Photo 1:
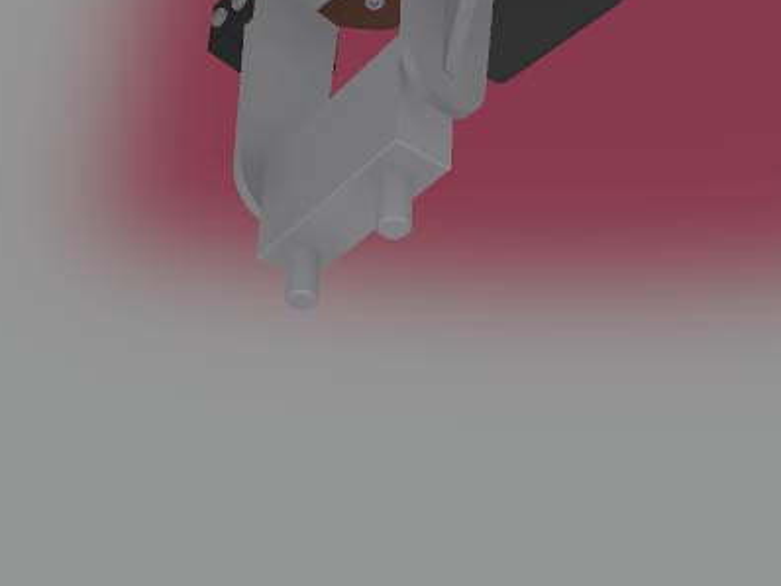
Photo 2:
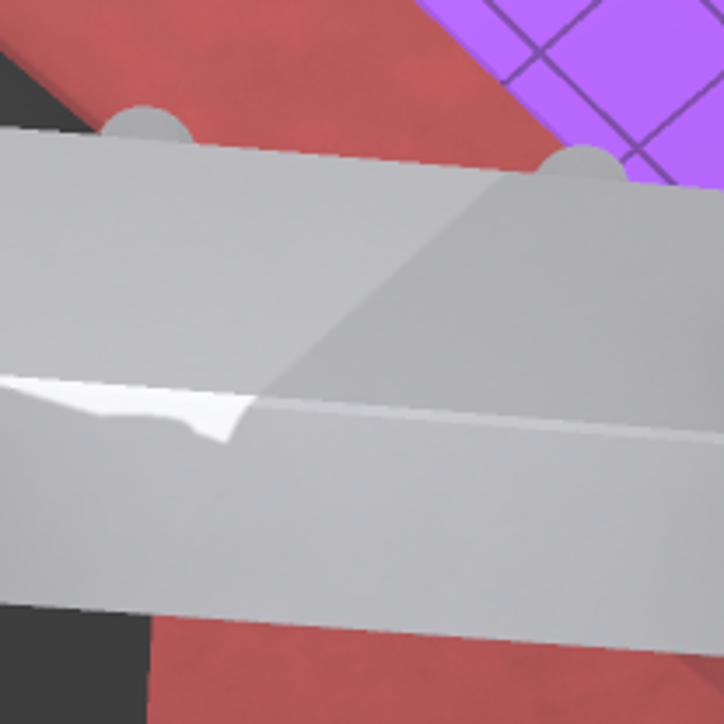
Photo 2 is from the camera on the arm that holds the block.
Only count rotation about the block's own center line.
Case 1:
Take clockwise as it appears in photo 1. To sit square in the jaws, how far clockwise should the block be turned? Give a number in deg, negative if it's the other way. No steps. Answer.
+6.4
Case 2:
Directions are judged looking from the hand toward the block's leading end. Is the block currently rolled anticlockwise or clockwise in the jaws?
Clockwise
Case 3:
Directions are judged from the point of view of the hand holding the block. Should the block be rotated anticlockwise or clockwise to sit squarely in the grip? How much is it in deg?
6.4° anticlockwise
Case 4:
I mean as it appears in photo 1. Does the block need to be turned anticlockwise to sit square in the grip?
No
